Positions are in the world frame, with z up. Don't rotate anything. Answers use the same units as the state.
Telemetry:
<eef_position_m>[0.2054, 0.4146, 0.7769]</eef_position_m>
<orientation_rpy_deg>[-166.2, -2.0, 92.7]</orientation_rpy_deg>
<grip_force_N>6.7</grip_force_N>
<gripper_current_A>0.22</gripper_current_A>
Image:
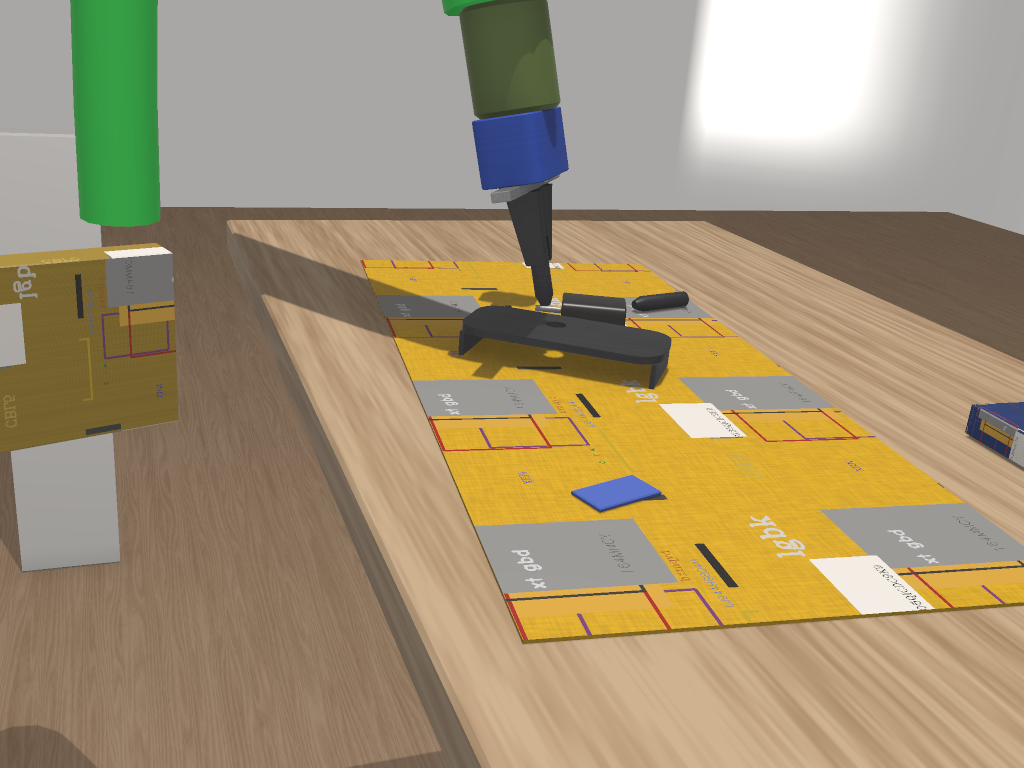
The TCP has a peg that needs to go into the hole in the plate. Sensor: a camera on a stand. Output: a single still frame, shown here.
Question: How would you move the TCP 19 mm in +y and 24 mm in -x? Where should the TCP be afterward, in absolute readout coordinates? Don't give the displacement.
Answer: [0.1814, 0.4336, 0.7769]

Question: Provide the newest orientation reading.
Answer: [-166.2, -2.0, 92.7]
